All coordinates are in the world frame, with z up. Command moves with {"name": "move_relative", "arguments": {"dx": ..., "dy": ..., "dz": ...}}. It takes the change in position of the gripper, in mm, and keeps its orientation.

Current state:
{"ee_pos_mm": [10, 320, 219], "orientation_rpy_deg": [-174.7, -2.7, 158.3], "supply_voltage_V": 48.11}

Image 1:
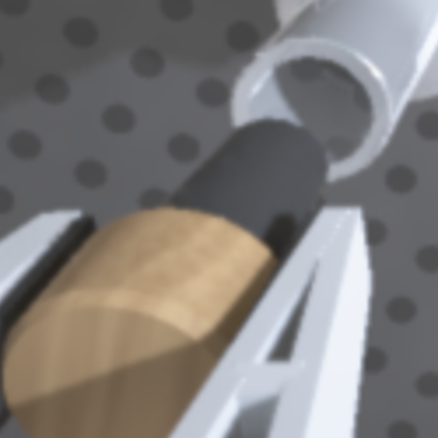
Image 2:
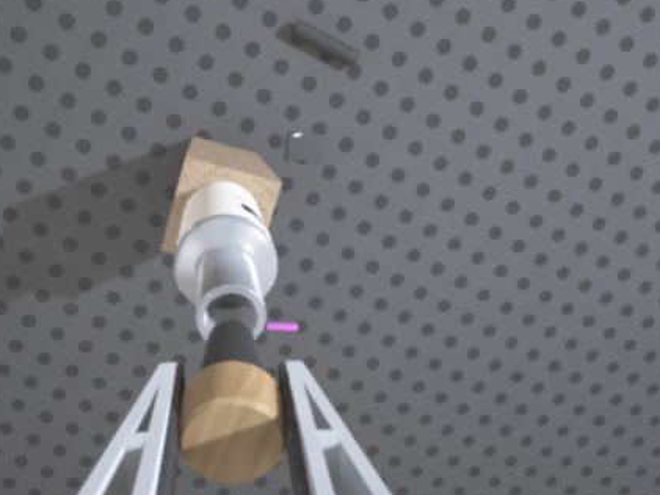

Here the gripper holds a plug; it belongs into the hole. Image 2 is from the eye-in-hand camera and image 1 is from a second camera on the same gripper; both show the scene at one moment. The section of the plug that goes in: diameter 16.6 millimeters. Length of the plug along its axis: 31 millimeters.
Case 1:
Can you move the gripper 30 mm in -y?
{"name": "move_relative", "arguments": {"dx": 0, "dy": -30, "dz": 0}}
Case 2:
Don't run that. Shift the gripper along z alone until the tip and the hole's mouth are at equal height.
{"name": "move_relative", "arguments": {"dx": 0, "dy": 0, "dz": -10}}
